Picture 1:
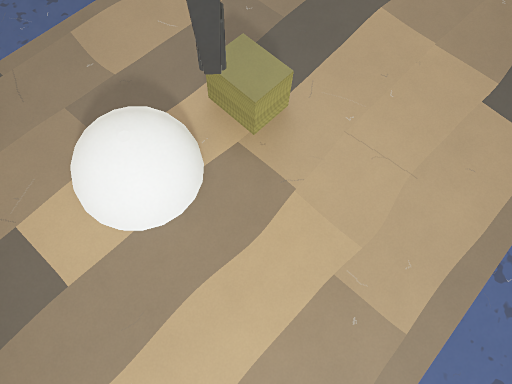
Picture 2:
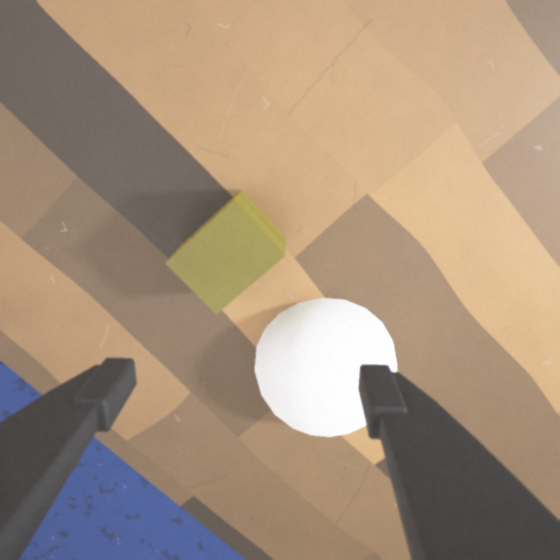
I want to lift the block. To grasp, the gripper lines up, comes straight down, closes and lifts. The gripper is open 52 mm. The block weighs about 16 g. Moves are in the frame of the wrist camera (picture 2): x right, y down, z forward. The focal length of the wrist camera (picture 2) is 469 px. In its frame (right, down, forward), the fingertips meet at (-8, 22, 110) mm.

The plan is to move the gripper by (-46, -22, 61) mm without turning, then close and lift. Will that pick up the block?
No
